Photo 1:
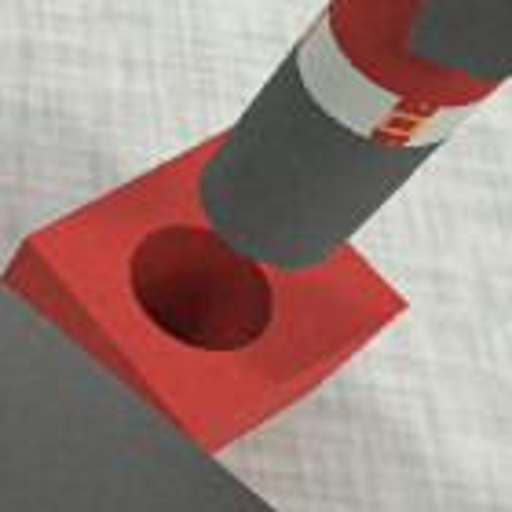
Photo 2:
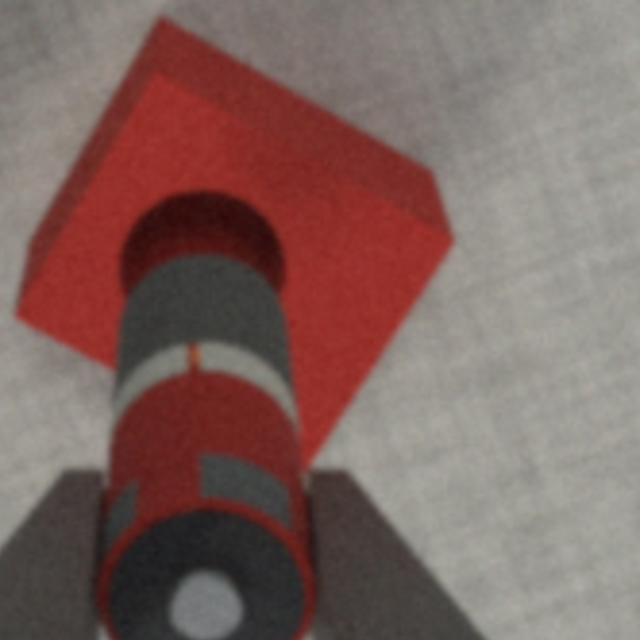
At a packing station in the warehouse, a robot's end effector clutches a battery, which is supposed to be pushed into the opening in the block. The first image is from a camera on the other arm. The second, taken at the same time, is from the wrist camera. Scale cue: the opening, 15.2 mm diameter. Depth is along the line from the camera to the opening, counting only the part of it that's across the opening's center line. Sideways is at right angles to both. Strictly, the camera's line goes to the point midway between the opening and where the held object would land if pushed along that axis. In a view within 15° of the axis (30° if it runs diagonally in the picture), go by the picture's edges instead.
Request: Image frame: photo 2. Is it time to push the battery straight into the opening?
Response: Yes. It's lined up and straight, so guide it straight in.
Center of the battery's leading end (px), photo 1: (269, 205)
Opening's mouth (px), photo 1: (200, 286)
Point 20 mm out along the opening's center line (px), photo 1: (286, 188)
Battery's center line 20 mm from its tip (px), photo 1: (373, 86)
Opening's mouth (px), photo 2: (202, 270)
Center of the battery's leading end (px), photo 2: (202, 333)
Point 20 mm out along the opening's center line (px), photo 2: (202, 347)
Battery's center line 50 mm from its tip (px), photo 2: (206, 600)
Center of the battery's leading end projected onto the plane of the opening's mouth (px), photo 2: (202, 269)
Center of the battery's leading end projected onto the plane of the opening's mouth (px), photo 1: (200, 286)
